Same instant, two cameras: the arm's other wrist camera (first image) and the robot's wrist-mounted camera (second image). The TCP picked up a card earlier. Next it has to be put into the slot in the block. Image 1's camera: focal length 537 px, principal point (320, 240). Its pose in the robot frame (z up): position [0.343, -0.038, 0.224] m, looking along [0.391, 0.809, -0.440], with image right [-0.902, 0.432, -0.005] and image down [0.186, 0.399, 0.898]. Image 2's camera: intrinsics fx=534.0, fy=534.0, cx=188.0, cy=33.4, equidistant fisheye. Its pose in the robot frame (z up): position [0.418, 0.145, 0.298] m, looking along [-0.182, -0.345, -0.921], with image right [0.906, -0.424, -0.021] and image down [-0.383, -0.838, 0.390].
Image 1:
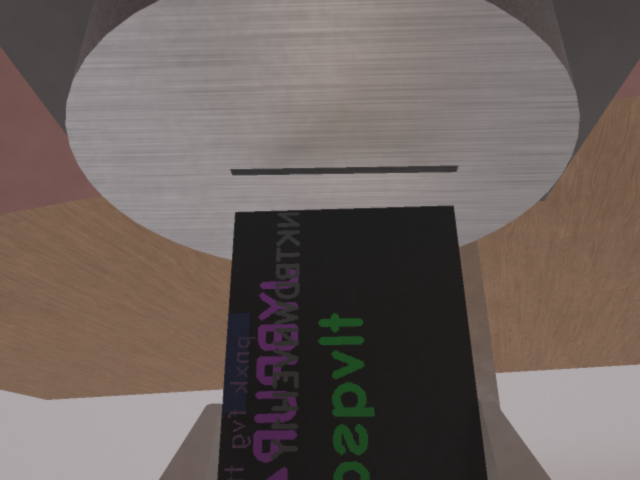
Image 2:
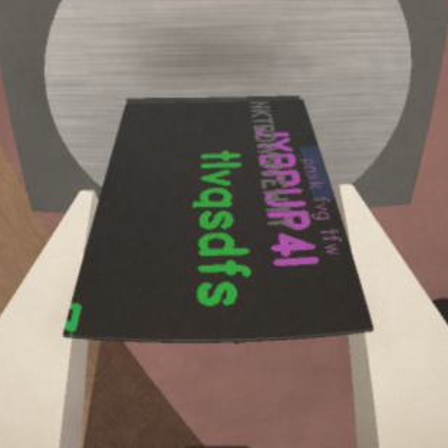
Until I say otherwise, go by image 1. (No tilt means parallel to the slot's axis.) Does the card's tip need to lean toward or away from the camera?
It needs to lean away from the camera.
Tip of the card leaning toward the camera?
Yes
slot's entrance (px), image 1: (343, 170)
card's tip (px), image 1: (343, 209)
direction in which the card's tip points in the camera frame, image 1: [-0.01, -0.91, 0.41]
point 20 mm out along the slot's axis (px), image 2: (214, 136)
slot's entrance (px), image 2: (213, 101)
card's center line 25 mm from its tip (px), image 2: (215, 148)
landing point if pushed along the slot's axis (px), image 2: (213, 89)
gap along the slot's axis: 8.5 mm
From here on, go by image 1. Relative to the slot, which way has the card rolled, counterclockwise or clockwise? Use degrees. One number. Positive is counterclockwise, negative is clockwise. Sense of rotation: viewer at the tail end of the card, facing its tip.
+1
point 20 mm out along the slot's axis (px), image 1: (344, 243)
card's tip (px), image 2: (214, 103)
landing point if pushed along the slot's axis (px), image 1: (342, 179)
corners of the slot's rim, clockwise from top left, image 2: (125, 98), (300, 95), (299, 103), (126, 106)
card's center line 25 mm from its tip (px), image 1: (346, 306)
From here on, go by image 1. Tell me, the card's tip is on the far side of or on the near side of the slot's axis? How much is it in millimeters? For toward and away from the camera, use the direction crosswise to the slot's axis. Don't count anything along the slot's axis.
4.3 mm to the far side
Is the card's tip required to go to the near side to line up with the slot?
yes
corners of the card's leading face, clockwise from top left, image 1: (240, 211), (448, 205), (447, 206), (241, 212)
